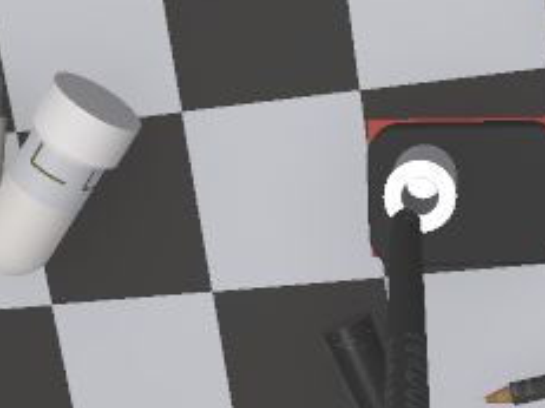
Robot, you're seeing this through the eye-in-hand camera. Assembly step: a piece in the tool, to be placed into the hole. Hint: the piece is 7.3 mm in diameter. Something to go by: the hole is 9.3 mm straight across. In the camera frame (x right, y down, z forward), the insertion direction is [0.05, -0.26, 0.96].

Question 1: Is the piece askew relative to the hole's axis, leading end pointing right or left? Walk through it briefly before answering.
Leading end at (405, 207)
50 mm back along its center line: (406, 289)
If it were straight, that would be at (393, 246)
The difference has a component of 12.6 px right
At about 5.02 px/mm, that's 12.6 / 5.02 = 2.5 mm
Its tail end leans asin(2.5 / 50) = 3° that way, so its leading end points left
So: Left
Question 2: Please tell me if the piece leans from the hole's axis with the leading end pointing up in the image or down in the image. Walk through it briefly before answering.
Leading end at (405, 207)
50 mm back along its center line: (406, 289)
If it were straight, that would be at (393, 246)
The difference has a component of 43.3 px down in the image
At about 4.93 px/mm, that's 43.3 / 4.93 = 8.8 mm
Its tail end leans asin(8.8 / 50) = 10° that way, so its leading end points up in the image
So: Up
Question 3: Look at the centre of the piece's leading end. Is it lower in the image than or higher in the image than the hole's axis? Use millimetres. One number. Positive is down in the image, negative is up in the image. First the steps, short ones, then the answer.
Leading end at (405, 207), hole at (419, 196)
Gap along the axis ≈ 11.4 mm
Pushed straight in, it lands at (407, 200)
Its miss has a component of 4.0 px down in the image
Scale that way ≈ 3.98 px/mm
Offset = 4.0 / 3.98 = 1.0 mm
So: 1.0
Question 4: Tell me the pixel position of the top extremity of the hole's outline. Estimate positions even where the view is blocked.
(419, 178)
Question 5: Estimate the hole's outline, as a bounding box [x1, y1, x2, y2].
[401, 178, 438, 214]
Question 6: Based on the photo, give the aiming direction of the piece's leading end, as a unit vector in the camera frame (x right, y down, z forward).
[0.00, -0.43, 0.90]
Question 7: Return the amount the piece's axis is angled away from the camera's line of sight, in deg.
19°
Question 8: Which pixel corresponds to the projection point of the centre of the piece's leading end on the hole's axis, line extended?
(418, 203)
